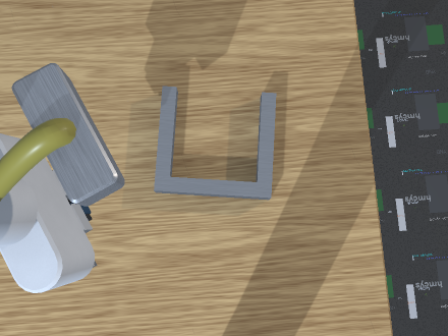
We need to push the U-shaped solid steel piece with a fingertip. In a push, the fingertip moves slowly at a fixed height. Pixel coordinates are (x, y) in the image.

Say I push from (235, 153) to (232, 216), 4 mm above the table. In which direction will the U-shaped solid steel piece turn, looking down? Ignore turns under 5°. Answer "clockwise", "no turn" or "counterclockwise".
clockwise
